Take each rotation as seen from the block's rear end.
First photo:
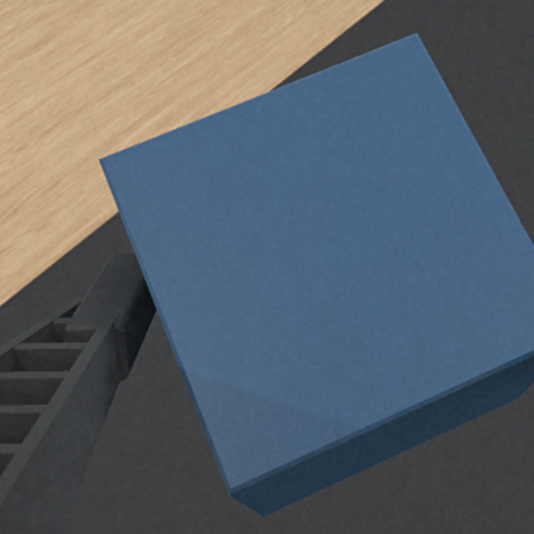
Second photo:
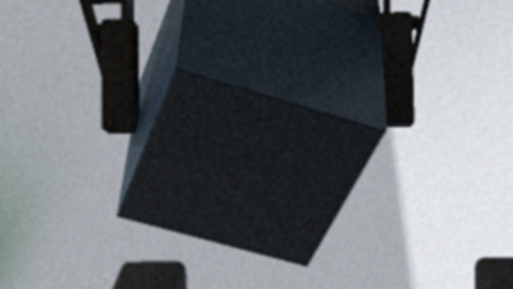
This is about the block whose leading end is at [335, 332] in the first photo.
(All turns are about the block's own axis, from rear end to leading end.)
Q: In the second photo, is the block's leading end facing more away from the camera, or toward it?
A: Toward
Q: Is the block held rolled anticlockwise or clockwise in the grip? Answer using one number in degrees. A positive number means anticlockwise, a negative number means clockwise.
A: 23.4
